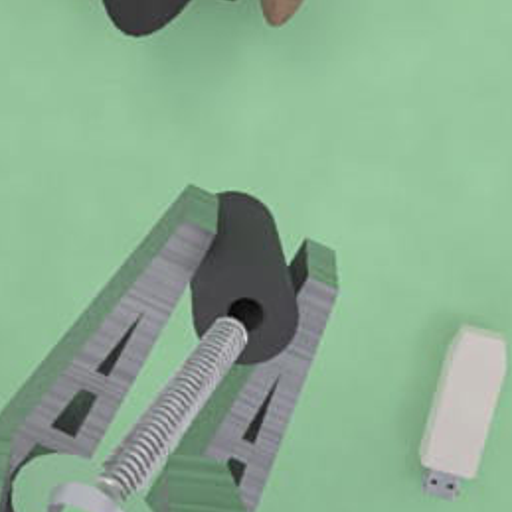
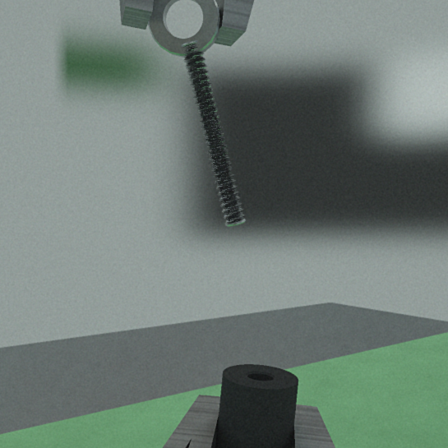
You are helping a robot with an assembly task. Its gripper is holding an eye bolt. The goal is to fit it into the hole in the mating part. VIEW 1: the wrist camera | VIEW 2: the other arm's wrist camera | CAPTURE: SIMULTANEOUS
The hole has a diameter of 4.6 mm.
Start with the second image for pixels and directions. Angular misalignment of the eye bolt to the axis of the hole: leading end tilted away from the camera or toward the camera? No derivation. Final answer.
Away
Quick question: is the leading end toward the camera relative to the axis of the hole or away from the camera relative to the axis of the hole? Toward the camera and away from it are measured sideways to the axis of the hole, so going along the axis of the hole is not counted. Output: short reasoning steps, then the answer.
The second image: leading end at [235, 223], hole at [260, 375]
The first image: leading end at [229, 334], hole at [245, 315]
Let g be the gap along the axis, d the offset away from the second image's camera, and s the offset to the right in the second image
s ≈ -7.1 mm
In the second image it looks 26.8 mm out along the axis: 0.96 g + 0.3 d + 0.01 s = 26.8
In the first image it looks 1.6 mm out along the axis: 0.41 g - 0.76 d + 0.5 s = 1.6
Solving: g = 25.8 mm, d = 7.1 mm
Final answer: Away
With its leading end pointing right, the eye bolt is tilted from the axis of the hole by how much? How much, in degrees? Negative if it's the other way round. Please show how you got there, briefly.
Leading end at [235, 223]
30 mm back along its center line: [195, 64]
If it were straight, that would be at [251, 64]
The difference has a component of 53.3 px left
At about 5.43 px/mm, that's 53.3 / 5.43 = 9.8 mm
Its rear end leans asin(9.8 / 30) = 19° that way, so its leading end points right
Final answer: 19
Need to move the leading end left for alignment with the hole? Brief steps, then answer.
Leading end at [235, 223], hole at [260, 375]
Gap along the axis ≈ 25.9 mm
Pushed straight in, it lands at [222, 360]
Its miss has a component of 39.2 px left
Scale that way ≈ 5.49 px/mm
Offset = 39.2 / 5.49 = 7.1 mm
Final answer: No
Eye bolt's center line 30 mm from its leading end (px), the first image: [121, 477]
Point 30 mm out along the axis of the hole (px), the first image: [266, 439]
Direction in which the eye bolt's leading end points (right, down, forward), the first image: [0.41, -0.16, 0.90]
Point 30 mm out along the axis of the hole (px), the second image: [277, 205]
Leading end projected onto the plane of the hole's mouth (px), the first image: [217, 243]
